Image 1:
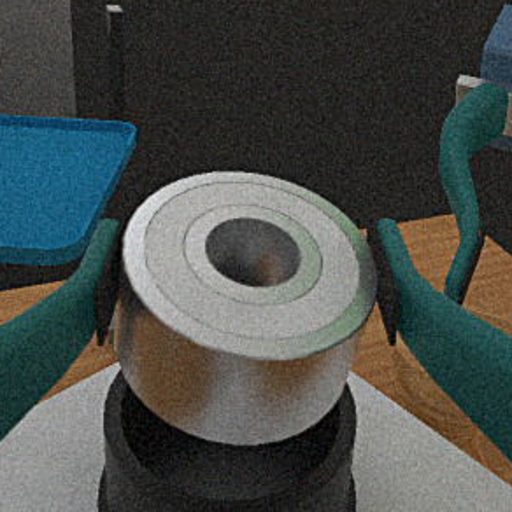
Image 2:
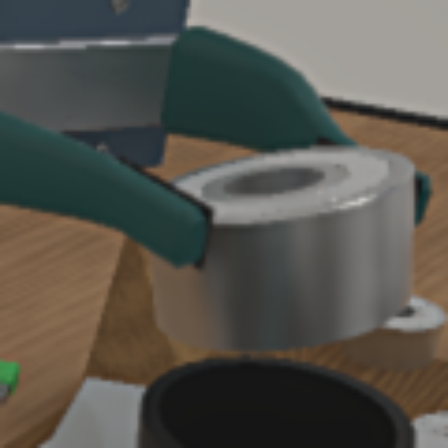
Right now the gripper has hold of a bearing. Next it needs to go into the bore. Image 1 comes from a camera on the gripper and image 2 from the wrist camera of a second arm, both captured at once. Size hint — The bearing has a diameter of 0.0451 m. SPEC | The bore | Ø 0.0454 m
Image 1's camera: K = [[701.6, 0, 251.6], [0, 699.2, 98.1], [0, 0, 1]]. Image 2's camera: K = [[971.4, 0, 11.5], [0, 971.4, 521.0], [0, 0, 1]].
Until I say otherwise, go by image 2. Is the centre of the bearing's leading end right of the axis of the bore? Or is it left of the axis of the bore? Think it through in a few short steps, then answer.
Bottom at (278, 302), bore at (275, 416)
Gap along the axis ≈ 21.7 mm
Pushed straight in, it lands at (259, 406)
Its miss has a component of 17.2 px left
Scale that way ≈ 5.27 px/mm
Offset = 17.2 / 5.27 = 3.3 mm
Final answer: left
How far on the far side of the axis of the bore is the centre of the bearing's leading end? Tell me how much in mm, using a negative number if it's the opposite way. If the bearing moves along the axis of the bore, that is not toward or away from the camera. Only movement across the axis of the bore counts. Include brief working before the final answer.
Image 2: bottom at (278, 302), bore at (275, 416)
Image 1: bottom at (234, 333), bore at (231, 403)
Let g be the gap along the axis, d the offset away from image 2's camera, and s the offset to the right in image 2
s ≈ -3.3 mm
In image 2 it looks 20.5 mm out along the axis: 0.88 g + 0.48 d = 20.5
In image 1 it looks 12.2 mm out along the axis: 0.71 g - 0.49 d + 0.51 s = 12.2
Solving: g = 21.6 mm, d = 3.0 mm
Final answer: 3.0
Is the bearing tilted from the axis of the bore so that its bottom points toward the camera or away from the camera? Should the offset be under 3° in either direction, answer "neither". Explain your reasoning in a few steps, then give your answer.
If it were straight, the bearing would be seen about 68° from end-on
It's seen about 70° from end-on
Its back end leans 70 - 68 = 2° away from the camera, so its bottom points toward the camera
Final answer: neither
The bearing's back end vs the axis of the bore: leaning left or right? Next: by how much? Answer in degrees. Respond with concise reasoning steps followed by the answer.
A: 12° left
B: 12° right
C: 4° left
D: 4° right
Bottom at (278, 302)
20 mm back along its center line: (273, 191)
If it were straight, that would be at (299, 192)
The difference has a component of 25.5 px left
At about 5.95 px/mm, that's 25.5 / 5.95 = 4.3 mm
Its back end leans asin(4.3 / 20) = 12° that way, so its bottom points right
Final answer: A
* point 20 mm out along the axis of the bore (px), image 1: (234, 325)
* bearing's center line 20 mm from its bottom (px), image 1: (251, 257)
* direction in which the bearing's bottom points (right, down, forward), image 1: [-0.17, 0.84, 0.51]
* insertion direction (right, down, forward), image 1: [-0.04, 0.93, 0.36]
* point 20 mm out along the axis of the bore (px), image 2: (294, 320)
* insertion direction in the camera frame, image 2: [-0.01, 0.81, 0.59]
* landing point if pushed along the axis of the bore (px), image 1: (230, 419)
